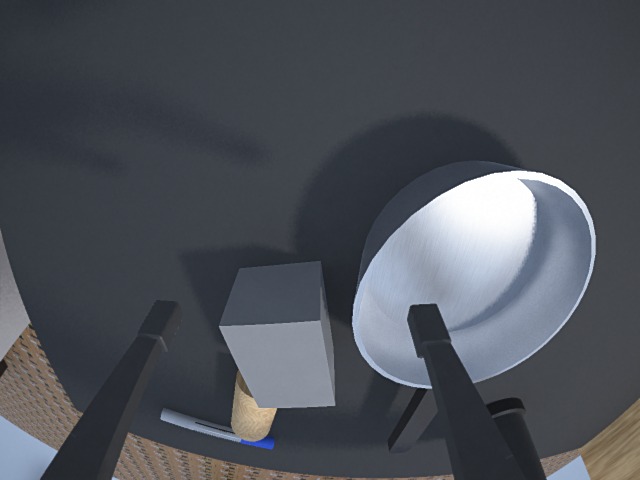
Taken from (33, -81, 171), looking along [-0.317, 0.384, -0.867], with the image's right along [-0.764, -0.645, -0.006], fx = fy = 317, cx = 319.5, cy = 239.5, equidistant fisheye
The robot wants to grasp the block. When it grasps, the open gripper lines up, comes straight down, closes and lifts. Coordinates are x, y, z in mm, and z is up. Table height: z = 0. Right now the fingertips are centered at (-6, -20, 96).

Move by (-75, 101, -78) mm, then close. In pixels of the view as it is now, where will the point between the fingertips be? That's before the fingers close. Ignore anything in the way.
(298, 362)

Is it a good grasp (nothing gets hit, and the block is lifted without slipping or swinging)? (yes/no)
yes

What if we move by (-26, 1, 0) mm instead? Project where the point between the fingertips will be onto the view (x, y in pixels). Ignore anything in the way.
(347, 349)

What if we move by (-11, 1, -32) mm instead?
(317, 275)
